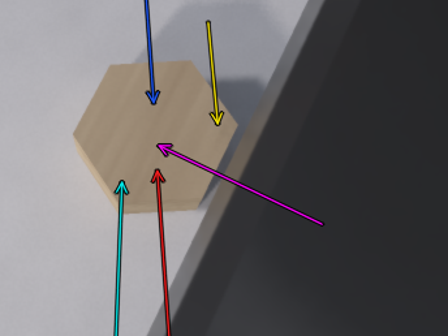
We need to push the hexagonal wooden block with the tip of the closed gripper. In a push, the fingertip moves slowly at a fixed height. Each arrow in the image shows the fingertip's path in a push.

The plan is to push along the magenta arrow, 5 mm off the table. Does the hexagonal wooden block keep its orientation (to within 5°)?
Yes.
